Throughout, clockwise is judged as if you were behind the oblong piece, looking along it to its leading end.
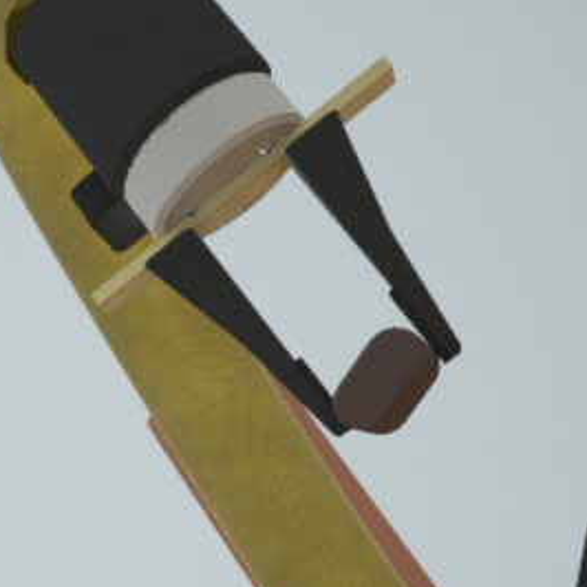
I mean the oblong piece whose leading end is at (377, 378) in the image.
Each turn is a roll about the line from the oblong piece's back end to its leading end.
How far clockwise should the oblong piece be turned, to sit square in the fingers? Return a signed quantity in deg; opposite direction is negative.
-20

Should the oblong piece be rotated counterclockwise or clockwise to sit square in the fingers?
counterclockwise
